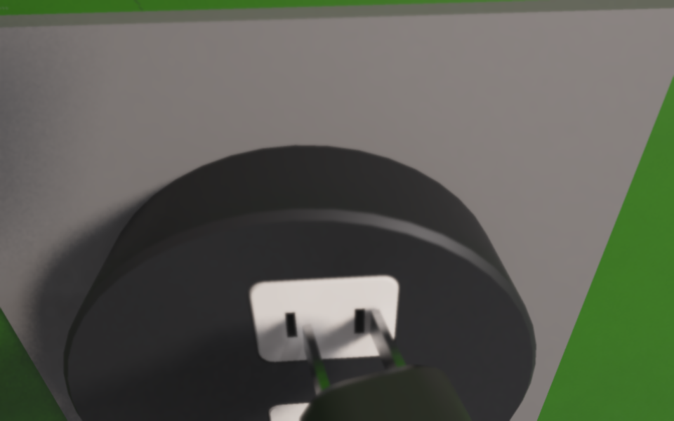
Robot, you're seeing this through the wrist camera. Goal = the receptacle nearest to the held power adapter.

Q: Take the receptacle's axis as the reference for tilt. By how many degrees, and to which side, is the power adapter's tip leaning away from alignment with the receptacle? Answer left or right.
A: 12 degrees, left
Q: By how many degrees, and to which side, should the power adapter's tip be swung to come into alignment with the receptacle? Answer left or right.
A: 12 degrees, right
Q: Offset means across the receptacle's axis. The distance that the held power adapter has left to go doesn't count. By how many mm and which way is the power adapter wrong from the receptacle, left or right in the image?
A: 3 mm right
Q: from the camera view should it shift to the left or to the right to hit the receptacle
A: to the left
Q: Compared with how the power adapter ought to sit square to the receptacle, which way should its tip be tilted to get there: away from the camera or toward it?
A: Away from the camera
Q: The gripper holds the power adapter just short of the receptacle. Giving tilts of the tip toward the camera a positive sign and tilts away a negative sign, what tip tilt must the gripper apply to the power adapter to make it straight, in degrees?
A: -2°
